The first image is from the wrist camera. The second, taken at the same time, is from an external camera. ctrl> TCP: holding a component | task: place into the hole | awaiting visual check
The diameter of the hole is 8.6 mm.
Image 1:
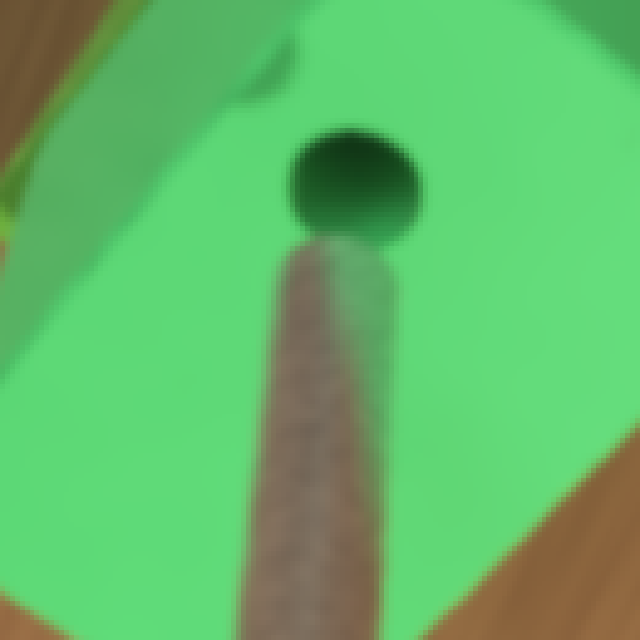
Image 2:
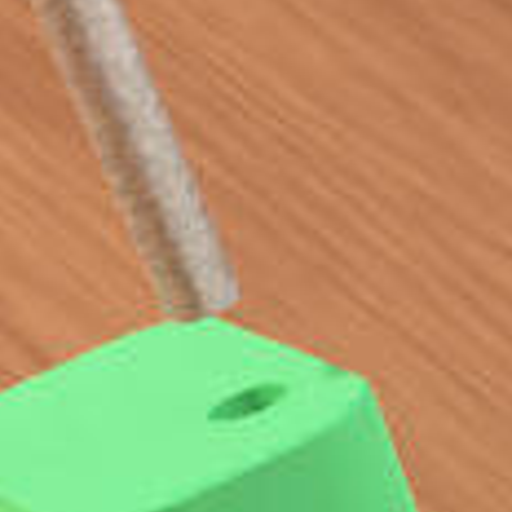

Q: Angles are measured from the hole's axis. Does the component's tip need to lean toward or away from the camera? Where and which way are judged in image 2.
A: It needs to lean toward the camera.
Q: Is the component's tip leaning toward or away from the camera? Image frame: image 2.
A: It's leaning away from the camera.
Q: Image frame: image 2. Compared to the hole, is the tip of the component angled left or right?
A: Right.
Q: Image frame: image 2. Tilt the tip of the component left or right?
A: Left
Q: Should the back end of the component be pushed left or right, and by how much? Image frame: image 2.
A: Right, 2°
